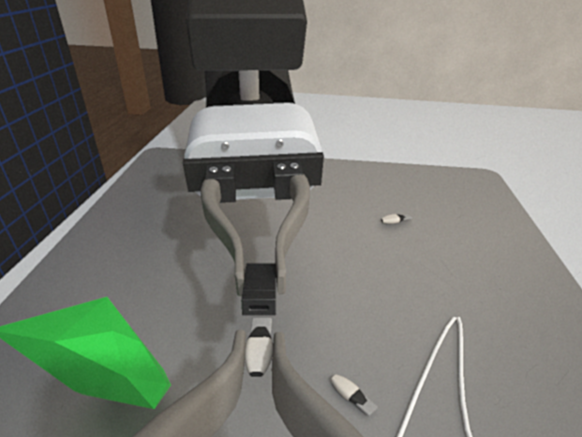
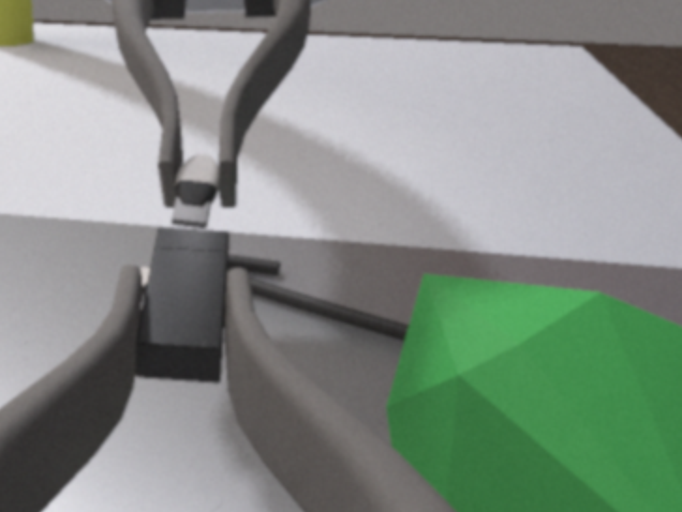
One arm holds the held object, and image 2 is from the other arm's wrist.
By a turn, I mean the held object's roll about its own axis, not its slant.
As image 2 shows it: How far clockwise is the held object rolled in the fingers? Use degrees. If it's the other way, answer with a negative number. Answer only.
7
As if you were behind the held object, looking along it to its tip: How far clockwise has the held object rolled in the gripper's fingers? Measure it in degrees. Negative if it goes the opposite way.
-7
